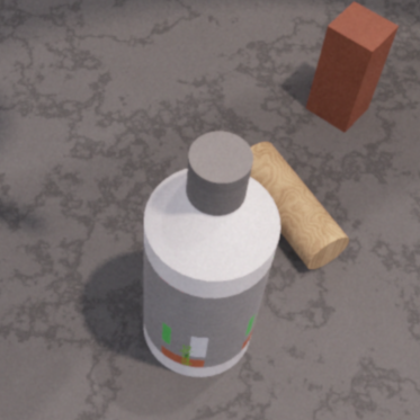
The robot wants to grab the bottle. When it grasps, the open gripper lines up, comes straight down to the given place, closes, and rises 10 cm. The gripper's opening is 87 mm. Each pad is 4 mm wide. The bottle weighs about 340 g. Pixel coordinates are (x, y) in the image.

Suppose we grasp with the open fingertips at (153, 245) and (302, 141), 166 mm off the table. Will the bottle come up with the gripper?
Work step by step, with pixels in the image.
Way in: clear.
The fingers overlap it by 10 mm from their tips.
They only catch its edge, so the first finger pushes it aside.
Answer: No.
